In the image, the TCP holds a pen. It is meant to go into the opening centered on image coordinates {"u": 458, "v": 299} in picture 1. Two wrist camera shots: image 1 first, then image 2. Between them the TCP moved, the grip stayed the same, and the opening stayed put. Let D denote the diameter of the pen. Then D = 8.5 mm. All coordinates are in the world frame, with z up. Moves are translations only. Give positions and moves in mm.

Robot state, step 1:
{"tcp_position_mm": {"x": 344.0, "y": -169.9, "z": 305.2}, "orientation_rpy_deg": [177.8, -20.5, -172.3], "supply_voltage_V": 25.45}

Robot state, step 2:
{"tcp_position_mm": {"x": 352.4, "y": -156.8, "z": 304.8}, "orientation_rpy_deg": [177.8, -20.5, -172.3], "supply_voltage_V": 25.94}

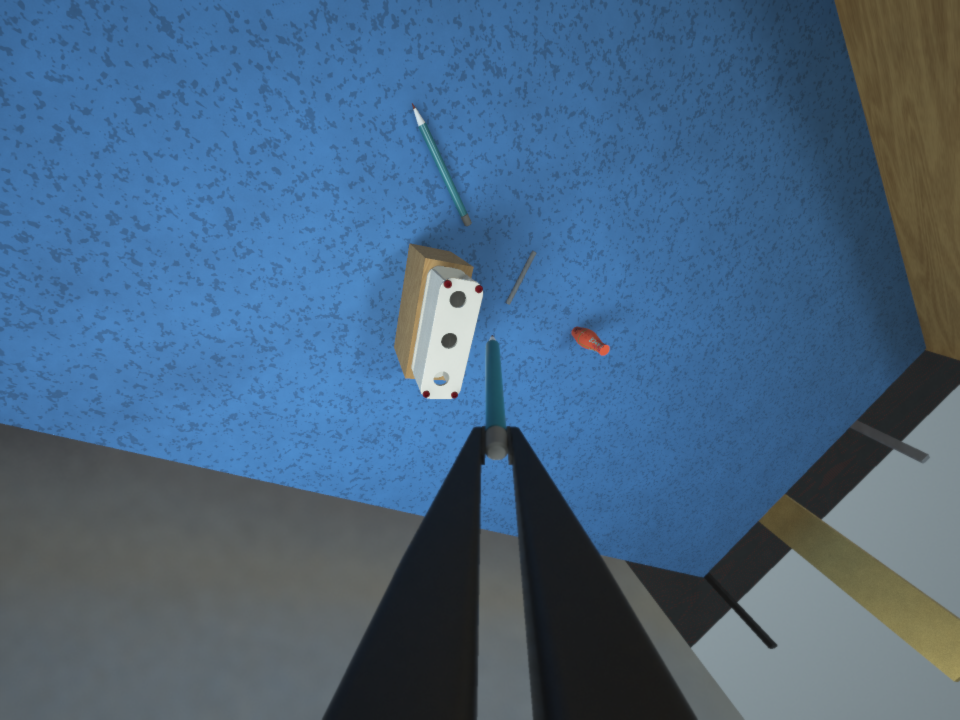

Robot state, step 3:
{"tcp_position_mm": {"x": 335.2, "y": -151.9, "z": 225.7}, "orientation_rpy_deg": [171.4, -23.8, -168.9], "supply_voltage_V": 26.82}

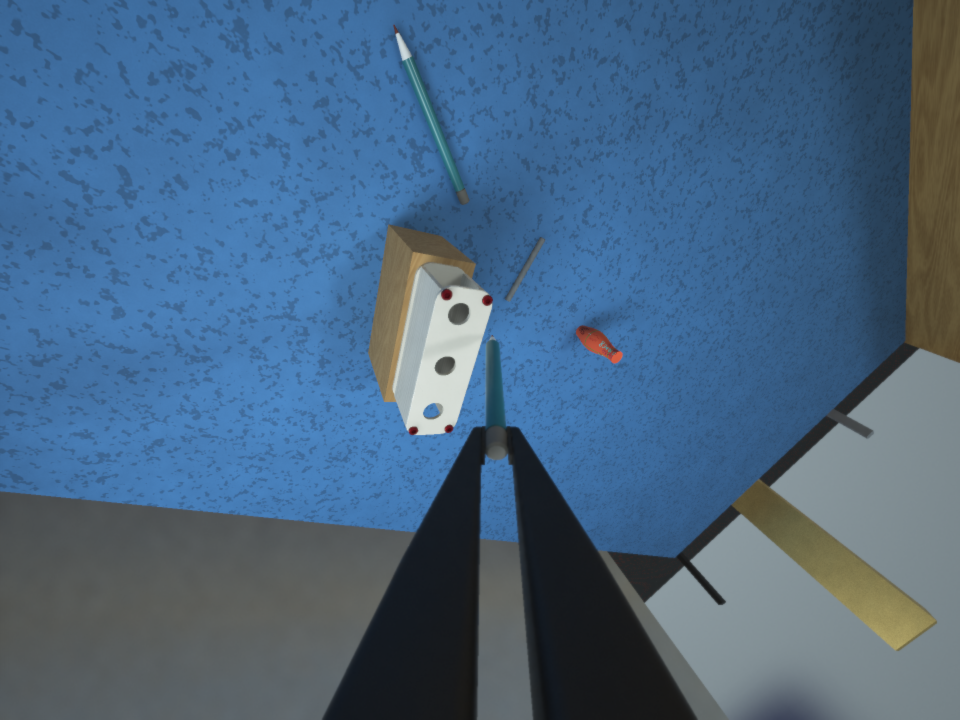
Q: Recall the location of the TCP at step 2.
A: {"x": 352.4, "y": -156.8, "z": 304.8}

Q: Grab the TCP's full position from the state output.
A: {"x": 335.2, "y": -151.9, "z": 225.7}

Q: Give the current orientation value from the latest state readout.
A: [171.4, -23.8, -168.9]
